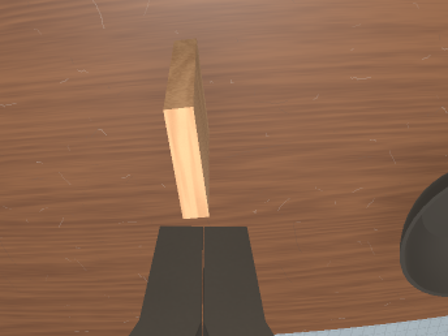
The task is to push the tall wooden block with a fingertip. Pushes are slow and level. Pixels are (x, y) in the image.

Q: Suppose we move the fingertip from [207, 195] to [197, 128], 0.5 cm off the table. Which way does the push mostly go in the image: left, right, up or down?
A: up

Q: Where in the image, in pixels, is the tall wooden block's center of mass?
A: [190, 121]

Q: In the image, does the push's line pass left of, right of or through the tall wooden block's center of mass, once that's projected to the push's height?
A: Through it

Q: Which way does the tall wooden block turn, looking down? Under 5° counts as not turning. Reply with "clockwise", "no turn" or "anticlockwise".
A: no turn
